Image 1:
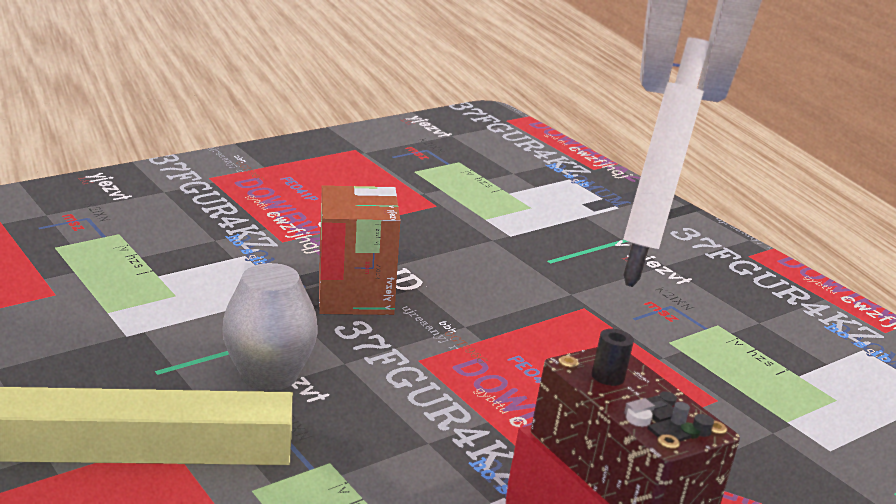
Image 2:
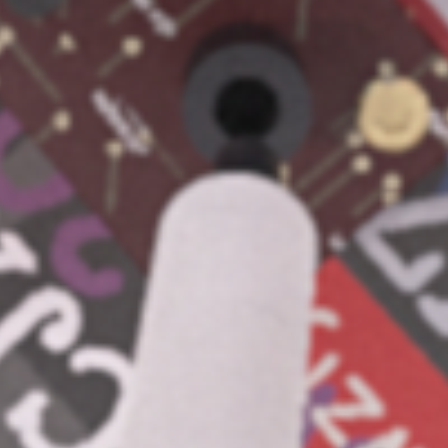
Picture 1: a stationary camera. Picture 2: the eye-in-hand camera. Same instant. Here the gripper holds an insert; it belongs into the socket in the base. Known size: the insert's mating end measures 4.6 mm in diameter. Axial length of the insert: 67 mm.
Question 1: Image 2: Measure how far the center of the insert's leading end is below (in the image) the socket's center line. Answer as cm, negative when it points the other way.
0.0
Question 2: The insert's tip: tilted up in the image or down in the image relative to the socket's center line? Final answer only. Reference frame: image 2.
up
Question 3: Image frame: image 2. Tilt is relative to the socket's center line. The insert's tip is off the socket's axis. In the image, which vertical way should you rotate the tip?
Down
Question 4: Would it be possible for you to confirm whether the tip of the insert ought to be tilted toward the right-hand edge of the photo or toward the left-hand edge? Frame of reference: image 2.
It ought to be tilted toward the left-hand edge.
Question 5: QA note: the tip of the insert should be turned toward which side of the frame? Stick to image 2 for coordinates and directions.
Left
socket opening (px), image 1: x=617, y=337
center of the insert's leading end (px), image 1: x=629, y=285
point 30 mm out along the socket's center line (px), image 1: x=640, y=238
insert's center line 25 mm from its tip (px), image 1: x=654, y=195
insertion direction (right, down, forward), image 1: [-0.14, 0.90, 0.42]
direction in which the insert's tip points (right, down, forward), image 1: [-0.25, 0.96, 0.11]
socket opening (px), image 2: x=246, y=109
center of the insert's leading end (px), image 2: x=250, y=149
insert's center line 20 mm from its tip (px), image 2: x=227, y=318
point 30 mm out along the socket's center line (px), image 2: x=255, y=193
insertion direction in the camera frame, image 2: [0.03, -0.01, 1.00]
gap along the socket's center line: 1.6 cm
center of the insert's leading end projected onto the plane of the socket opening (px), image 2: x=246, y=108
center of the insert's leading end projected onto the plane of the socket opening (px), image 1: x=617, y=337
